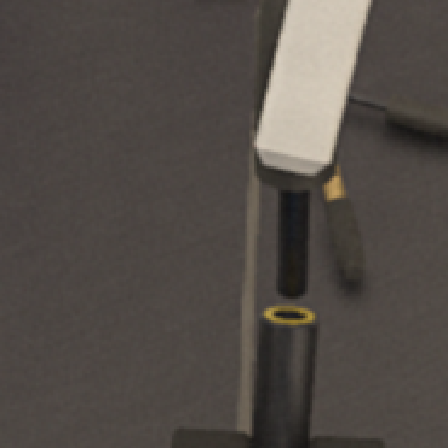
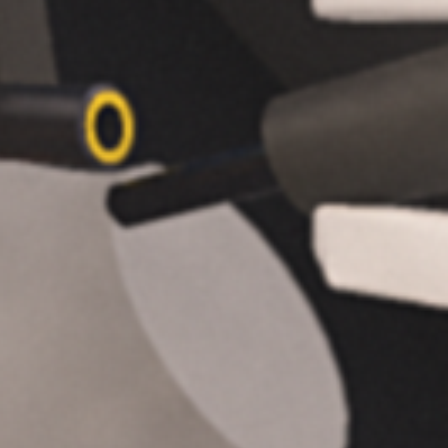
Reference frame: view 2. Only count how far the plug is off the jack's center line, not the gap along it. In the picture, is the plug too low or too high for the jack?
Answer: It's too low in the picture.
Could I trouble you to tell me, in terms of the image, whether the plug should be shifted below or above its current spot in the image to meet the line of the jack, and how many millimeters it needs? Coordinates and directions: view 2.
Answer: Above, 7.0 mm
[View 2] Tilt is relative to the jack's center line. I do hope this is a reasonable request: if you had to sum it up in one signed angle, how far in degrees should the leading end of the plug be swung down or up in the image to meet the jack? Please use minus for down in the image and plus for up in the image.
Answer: +17.1°
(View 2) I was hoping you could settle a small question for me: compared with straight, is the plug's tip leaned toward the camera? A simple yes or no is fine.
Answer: Yes
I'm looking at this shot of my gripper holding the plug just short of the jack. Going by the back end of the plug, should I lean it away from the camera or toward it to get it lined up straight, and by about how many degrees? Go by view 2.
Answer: Toward the camera, 1.9°
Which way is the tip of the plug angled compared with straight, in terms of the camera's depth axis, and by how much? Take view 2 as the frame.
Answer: Toward the camera, 1.9°
